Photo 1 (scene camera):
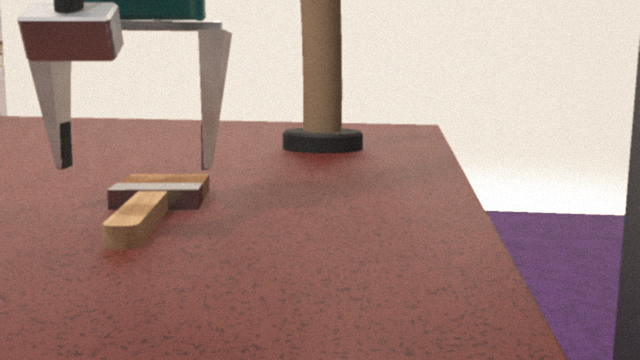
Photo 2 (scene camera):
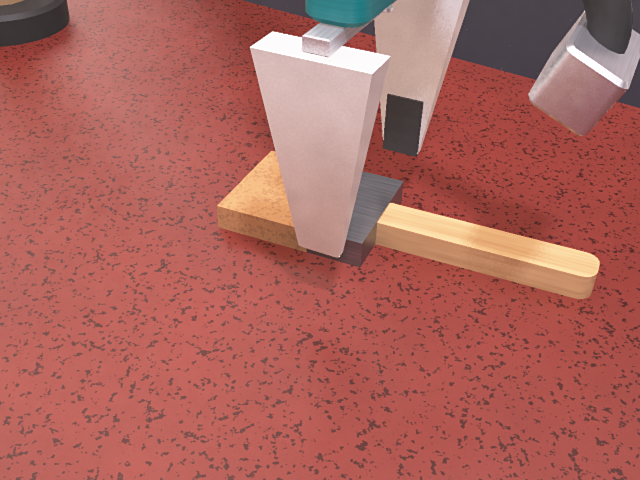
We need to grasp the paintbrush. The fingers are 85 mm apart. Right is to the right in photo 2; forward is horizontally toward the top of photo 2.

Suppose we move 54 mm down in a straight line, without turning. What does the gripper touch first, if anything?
The table
